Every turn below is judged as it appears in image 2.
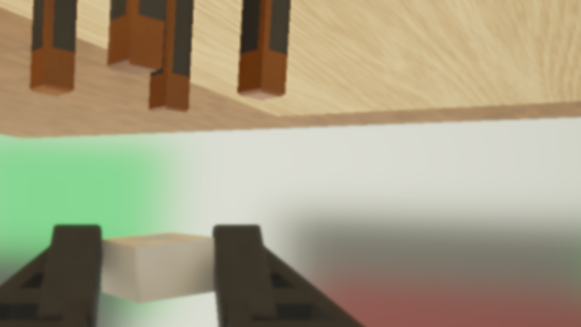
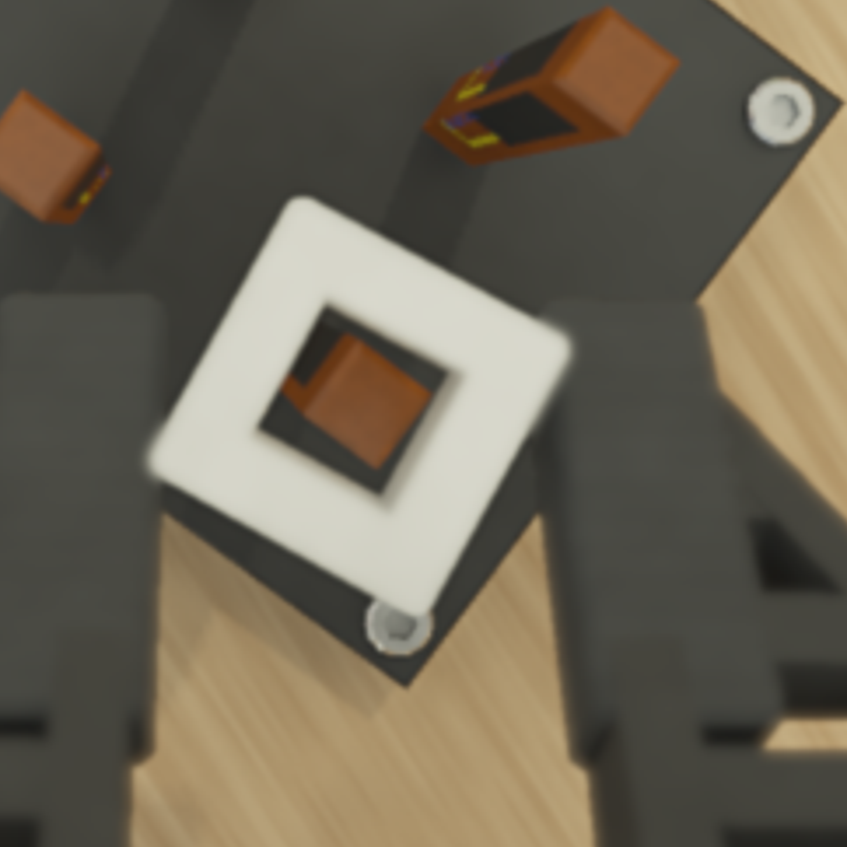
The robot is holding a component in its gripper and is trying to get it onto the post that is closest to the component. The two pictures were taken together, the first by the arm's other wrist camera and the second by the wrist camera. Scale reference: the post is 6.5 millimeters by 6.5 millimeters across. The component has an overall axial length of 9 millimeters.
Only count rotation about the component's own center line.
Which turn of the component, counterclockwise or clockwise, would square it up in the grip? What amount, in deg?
counterclockwise, 28 degrees
